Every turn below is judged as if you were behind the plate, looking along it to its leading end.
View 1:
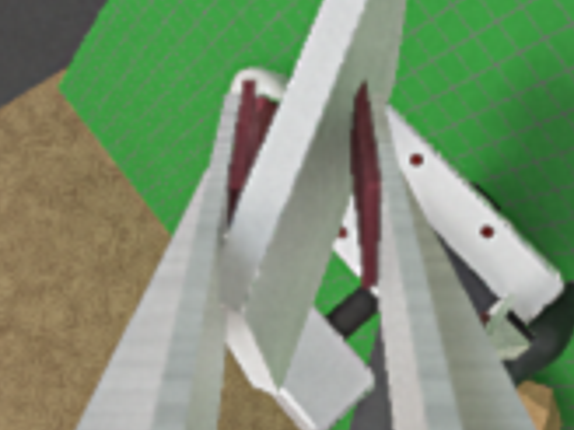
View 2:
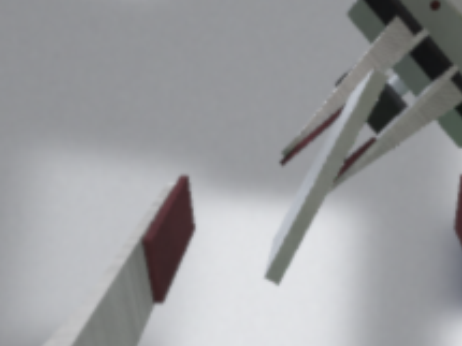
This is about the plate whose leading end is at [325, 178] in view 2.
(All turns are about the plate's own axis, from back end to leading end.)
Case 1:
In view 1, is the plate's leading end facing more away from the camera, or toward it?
away
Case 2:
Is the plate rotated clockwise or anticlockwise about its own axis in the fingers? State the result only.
clockwise
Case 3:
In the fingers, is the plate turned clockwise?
yes
